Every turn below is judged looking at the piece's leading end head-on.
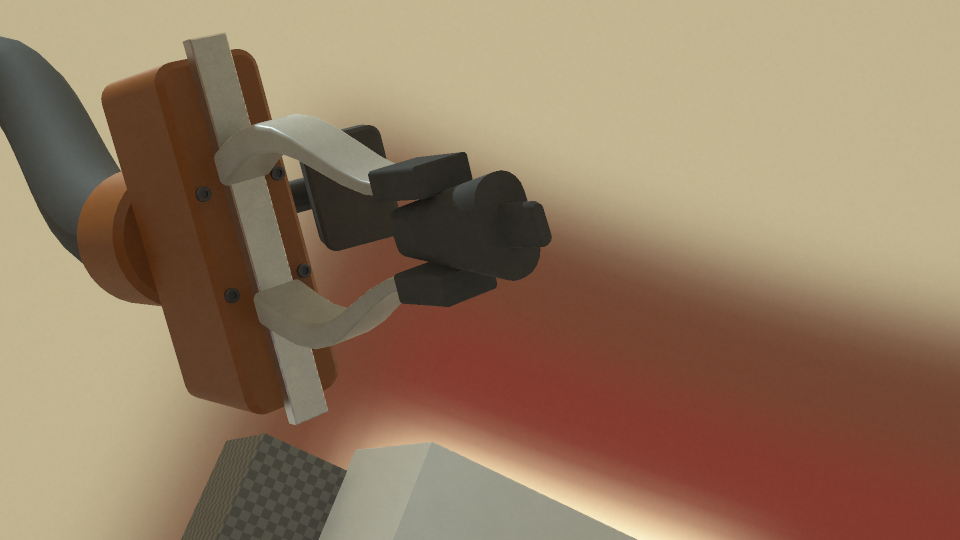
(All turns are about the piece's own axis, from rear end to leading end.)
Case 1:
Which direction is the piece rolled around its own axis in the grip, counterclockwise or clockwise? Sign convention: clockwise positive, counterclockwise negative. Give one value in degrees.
-4
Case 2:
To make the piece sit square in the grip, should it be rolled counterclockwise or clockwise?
clockwise
